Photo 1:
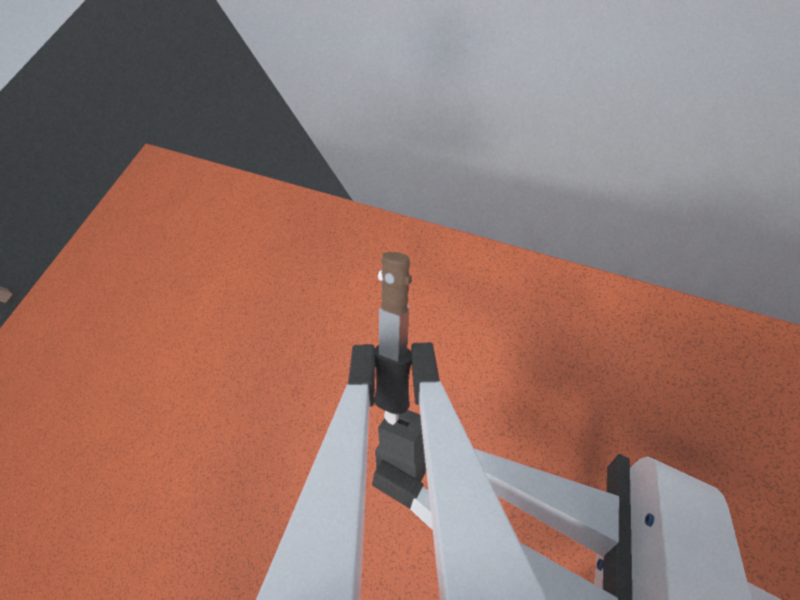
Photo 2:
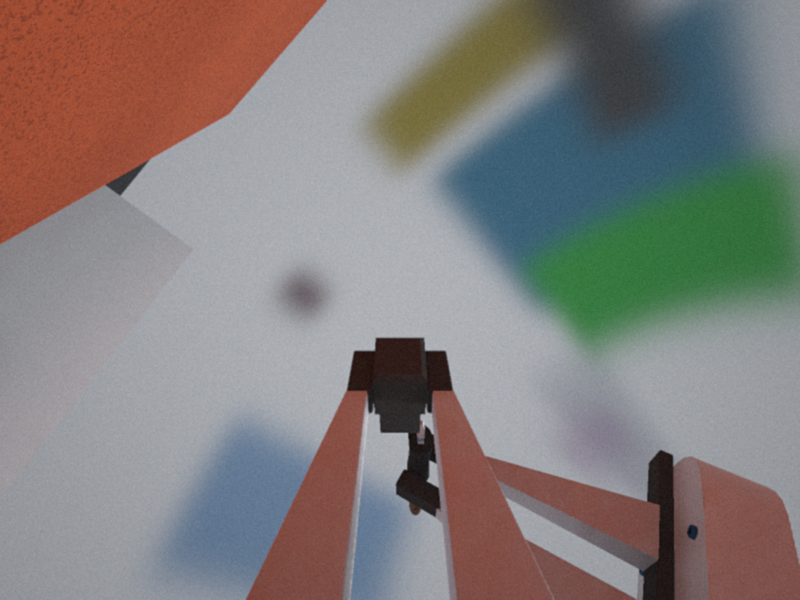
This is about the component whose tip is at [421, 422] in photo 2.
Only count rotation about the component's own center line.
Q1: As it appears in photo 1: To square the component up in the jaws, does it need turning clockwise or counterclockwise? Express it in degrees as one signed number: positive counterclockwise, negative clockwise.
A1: 31

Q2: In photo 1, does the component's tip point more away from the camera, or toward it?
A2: Away

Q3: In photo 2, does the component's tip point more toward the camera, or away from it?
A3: Toward
